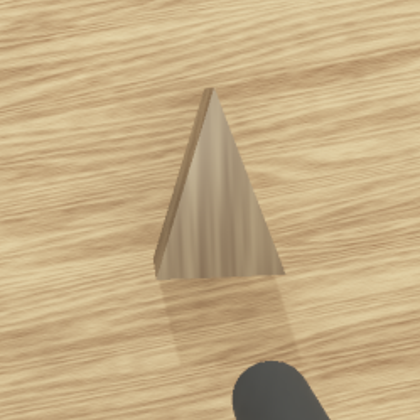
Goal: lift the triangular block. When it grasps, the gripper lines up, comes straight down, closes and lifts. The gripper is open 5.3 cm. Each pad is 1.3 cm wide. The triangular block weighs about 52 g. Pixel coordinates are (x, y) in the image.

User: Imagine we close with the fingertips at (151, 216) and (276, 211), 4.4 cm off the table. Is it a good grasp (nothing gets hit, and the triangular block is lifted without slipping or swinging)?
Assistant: No.
